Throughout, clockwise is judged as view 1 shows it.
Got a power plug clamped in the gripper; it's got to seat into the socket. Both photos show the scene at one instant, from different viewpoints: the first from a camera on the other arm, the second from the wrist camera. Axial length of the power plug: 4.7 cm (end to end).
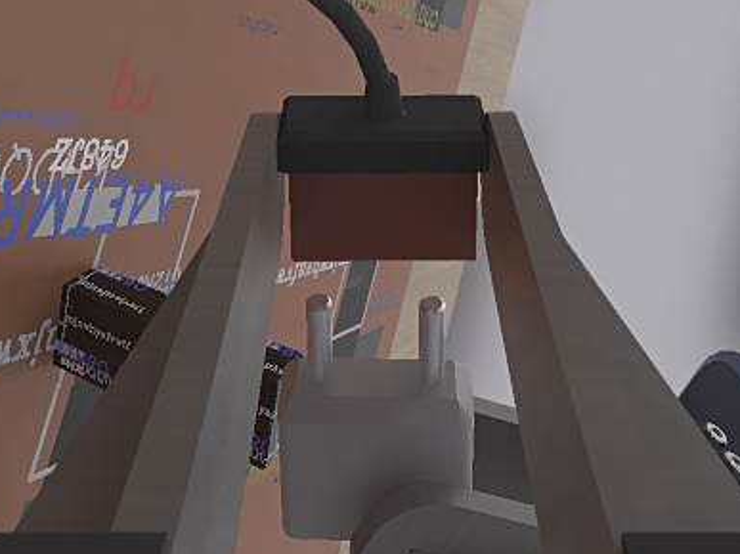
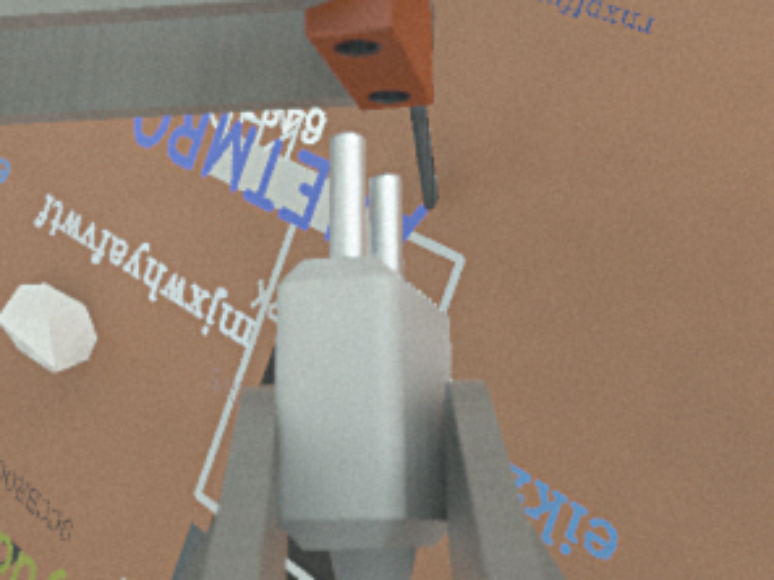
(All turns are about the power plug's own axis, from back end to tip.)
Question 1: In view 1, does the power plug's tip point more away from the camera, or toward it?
Toward
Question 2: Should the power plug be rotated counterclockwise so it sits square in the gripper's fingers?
Yes
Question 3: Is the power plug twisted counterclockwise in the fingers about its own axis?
No
